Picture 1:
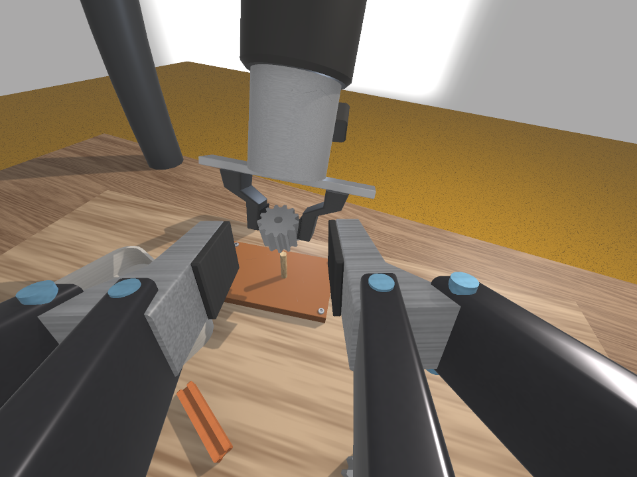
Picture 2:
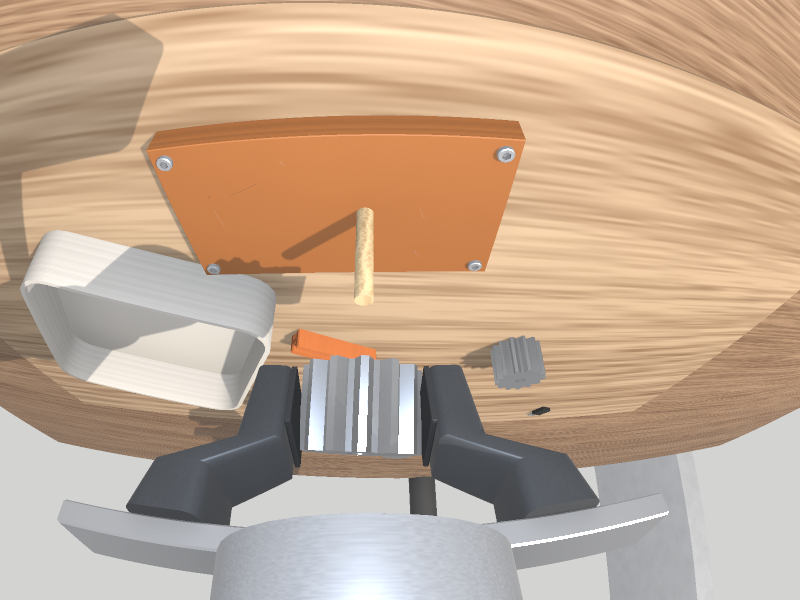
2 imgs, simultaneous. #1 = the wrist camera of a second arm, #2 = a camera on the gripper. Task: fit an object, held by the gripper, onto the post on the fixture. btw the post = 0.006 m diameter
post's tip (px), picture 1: (283, 253)
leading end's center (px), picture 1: (282, 236)
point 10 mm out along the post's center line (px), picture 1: (282, 246)
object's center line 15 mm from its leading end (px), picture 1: (279, 226)
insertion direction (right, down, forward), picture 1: [-0.08, 0.71, 0.70]
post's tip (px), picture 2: (363, 300)
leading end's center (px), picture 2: (362, 370)
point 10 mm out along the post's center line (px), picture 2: (363, 329)
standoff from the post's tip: 23 mm
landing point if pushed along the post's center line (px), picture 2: (363, 300)
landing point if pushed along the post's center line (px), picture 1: (282, 253)
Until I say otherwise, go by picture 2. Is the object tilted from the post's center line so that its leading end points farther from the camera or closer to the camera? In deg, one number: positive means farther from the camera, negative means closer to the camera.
-10.0
